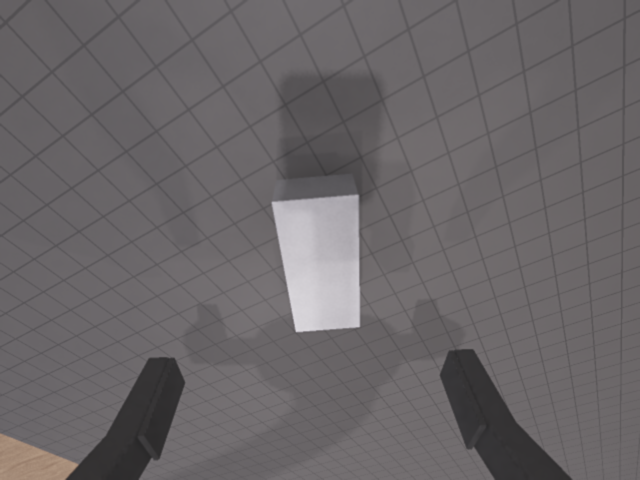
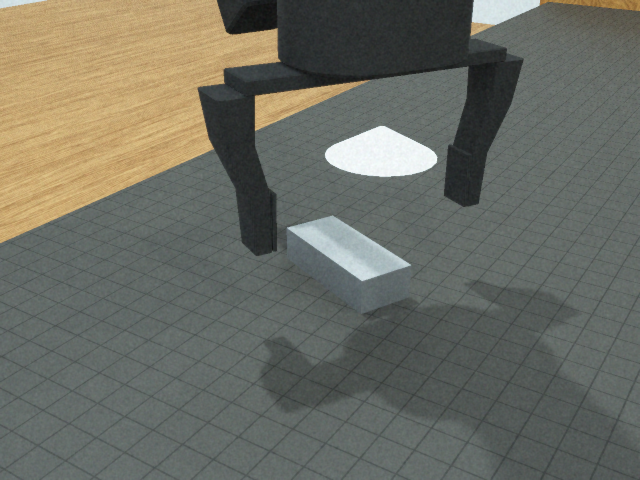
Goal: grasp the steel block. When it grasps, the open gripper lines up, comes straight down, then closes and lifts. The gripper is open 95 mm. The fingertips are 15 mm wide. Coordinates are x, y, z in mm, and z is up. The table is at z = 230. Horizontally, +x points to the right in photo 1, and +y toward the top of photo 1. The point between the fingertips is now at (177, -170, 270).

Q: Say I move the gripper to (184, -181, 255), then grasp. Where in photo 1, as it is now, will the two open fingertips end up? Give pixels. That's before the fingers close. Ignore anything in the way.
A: (215, 351) and (440, 345)

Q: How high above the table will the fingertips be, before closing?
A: 25 mm

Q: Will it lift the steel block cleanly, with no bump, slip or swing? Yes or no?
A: No

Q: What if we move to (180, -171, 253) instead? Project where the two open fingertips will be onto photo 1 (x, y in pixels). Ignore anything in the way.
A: (204, 332) and (435, 326)

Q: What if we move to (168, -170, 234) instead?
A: (188, 296) and (397, 292)

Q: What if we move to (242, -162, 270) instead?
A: (363, 351) and (629, 344)
